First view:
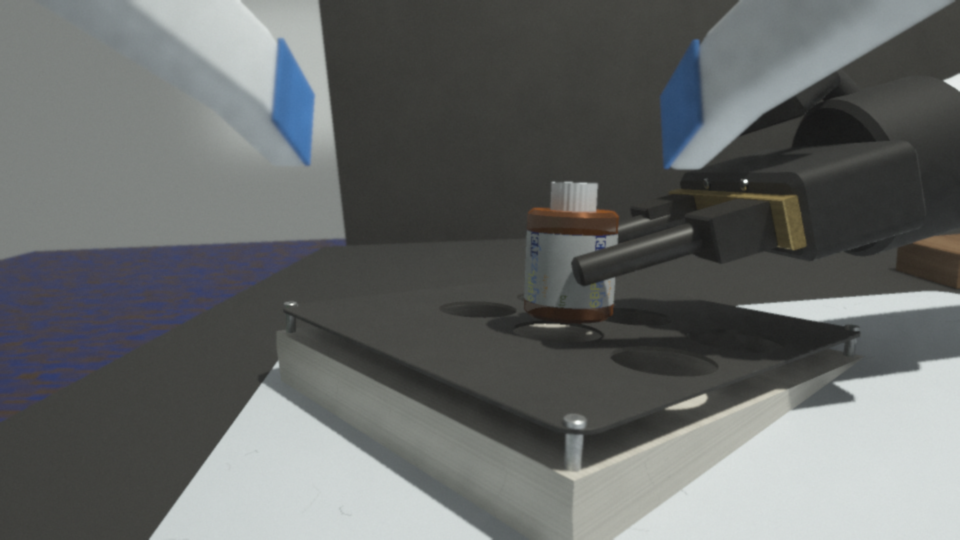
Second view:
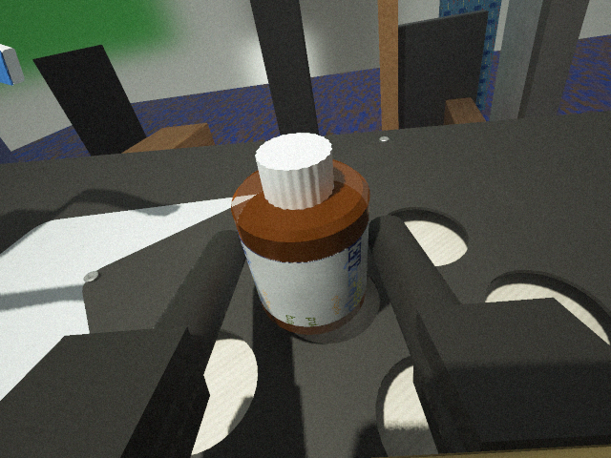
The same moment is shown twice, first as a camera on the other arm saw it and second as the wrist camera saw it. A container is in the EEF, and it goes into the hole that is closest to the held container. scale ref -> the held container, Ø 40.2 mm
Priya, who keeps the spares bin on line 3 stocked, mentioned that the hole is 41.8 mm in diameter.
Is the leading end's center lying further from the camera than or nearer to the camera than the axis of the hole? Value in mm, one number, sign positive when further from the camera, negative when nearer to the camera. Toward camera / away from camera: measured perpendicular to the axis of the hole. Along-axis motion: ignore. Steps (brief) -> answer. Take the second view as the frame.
The second view: leading end at [313, 289], hole at [328, 296]
The first view: leading end at [567, 314], hole at [557, 330]
Let g be the gap along the axis, d the offset away from the second view's camera, and s the offset to the right in the second view
s ≈ -5.7 mm
In the second view it looks 2.8 mm out along the axis: 0.59 g + 0.81 d + 0.03 s = 2.8
In the first view it looks 7.7 mm out along the axis: 0.97 g - 0.06 d + 0.23 s = 7.7
Solving: g = 9.1 mm, d = -3.0 mm
Final answer: -3.0
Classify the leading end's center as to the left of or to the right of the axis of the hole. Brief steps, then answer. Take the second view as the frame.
Leading end at [313, 289], hole at [328, 296]
Gap along the axis ≈ 9.0 mm
Pushed straight in, it lands at [314, 303]
Its miss has a component of 13.9 px to the left
Scale that way ≈ 2.45 px/mm
Offset = 13.9 / 2.45 = 5.7 mm
Final answer: Left
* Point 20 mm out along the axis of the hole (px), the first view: [559, 288]
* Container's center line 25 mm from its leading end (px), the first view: [570, 260]
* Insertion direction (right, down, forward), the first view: [-0.03, 0.99, 0.15]
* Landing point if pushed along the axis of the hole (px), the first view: [566, 333]
